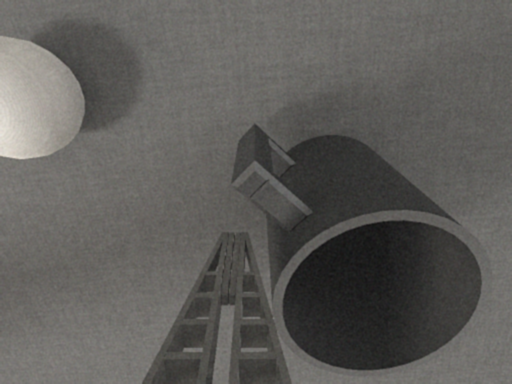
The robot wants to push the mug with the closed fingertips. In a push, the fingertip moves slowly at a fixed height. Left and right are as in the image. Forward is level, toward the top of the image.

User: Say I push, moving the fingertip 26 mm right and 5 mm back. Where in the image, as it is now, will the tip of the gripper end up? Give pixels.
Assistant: (301, 247)

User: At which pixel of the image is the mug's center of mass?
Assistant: (334, 221)

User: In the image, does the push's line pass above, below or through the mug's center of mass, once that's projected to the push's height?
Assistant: Through it

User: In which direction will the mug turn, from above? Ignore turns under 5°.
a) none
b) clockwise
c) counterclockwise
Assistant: a

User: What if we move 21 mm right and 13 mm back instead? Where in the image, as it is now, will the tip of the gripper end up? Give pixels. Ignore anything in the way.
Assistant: (287, 265)

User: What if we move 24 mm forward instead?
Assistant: (233, 181)

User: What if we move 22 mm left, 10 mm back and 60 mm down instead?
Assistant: (204, 195)

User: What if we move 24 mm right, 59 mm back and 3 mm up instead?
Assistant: (290, 349)

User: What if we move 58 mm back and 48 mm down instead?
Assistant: (242, 273)

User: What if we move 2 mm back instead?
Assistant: (235, 242)
